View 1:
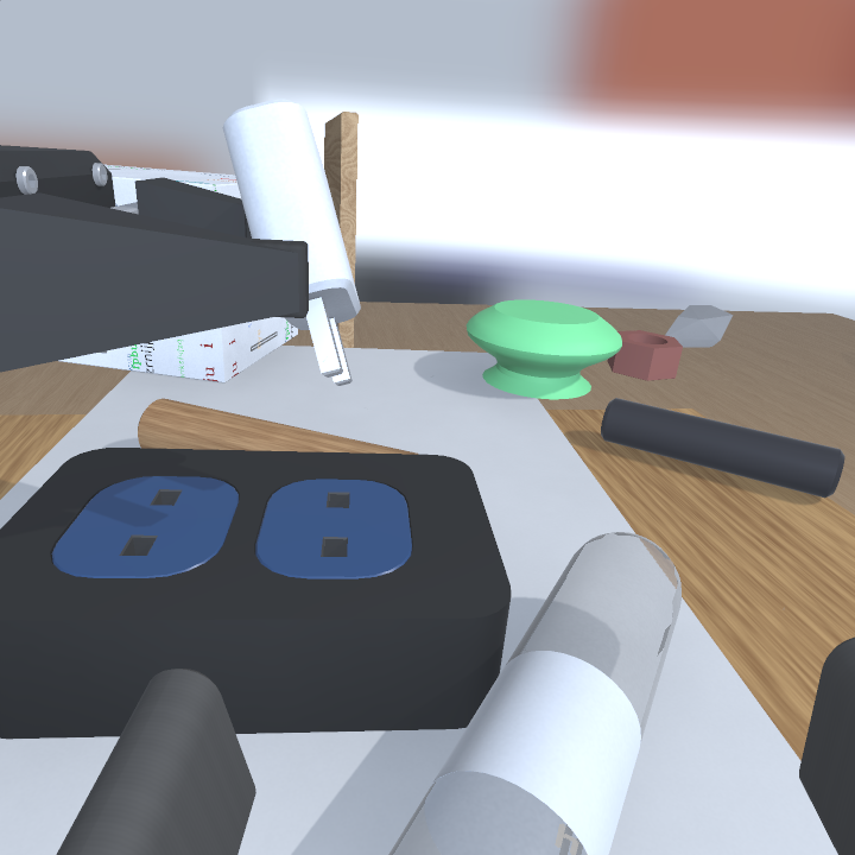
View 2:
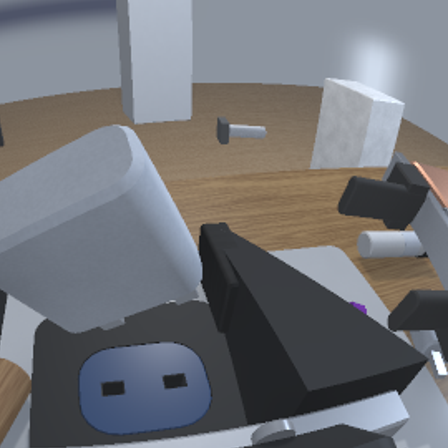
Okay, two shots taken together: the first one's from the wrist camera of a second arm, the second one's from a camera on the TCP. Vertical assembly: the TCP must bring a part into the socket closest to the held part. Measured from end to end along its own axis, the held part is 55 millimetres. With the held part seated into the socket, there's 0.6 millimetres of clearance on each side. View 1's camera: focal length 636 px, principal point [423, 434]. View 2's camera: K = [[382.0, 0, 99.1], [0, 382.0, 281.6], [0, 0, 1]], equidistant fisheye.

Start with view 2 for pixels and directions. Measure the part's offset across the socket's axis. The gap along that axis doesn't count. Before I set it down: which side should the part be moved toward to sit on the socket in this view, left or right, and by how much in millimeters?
Left, 1.2 millimeters
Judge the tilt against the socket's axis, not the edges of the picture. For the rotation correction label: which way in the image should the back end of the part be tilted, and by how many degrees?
Right, 21°
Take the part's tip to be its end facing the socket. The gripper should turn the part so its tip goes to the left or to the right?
So the tip goes to the left.
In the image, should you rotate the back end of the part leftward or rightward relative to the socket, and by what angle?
Rightward, 21°
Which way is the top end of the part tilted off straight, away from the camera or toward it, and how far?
Toward the camera, 22 degrees
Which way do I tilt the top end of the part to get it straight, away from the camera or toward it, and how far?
Away from the camera, 22 degrees
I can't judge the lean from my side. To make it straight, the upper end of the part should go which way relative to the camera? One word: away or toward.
away
